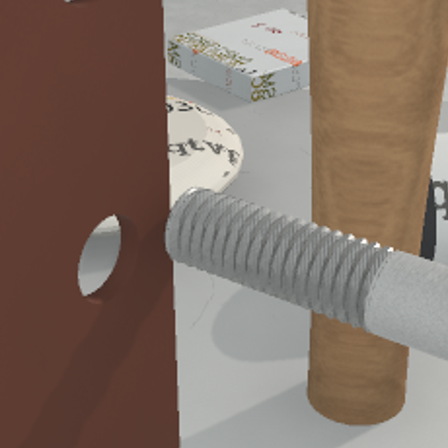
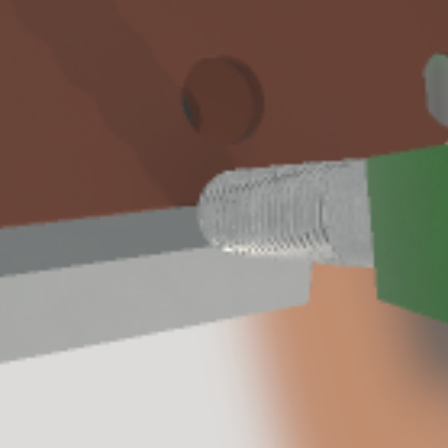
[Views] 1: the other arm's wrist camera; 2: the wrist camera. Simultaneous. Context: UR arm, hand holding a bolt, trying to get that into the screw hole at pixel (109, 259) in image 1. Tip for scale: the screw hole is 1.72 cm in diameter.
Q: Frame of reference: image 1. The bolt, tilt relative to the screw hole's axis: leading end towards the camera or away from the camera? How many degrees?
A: 2° towards
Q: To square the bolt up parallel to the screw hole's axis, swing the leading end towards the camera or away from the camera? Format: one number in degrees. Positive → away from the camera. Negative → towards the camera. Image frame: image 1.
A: 2
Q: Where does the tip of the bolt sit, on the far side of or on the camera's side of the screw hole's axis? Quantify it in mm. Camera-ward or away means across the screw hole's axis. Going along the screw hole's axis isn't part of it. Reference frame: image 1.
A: 18 mm to the far side
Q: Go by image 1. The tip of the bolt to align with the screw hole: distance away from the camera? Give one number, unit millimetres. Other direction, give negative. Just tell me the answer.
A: -18
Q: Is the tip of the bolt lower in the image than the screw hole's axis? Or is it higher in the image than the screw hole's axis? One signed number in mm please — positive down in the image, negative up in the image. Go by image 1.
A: -11
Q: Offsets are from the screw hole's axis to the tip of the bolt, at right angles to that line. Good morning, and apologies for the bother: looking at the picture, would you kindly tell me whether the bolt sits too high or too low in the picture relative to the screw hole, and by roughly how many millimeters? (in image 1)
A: Too high, by 11 mm
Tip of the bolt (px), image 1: [186, 223]
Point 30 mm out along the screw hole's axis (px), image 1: [243, 310]
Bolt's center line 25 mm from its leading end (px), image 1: [295, 260]
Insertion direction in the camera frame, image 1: [-0.79, -0.29, 0.53]
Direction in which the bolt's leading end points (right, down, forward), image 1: [-0.81, -0.30, 0.50]
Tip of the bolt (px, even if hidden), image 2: [234, 212]
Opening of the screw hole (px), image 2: [224, 99]
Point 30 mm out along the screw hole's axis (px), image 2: [309, 75]
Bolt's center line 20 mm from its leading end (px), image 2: [287, 212]
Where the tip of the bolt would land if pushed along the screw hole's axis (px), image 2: [229, 212]
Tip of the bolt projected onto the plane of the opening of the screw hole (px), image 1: [179, 220]
